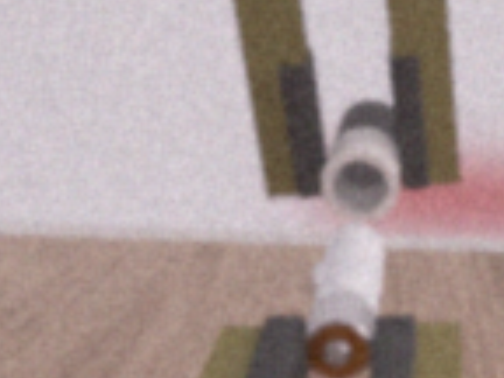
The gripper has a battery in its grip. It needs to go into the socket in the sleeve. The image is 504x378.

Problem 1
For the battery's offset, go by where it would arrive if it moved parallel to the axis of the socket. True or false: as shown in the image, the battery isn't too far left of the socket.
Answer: True

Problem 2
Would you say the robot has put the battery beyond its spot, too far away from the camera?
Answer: Yes

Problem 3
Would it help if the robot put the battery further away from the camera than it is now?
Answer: No
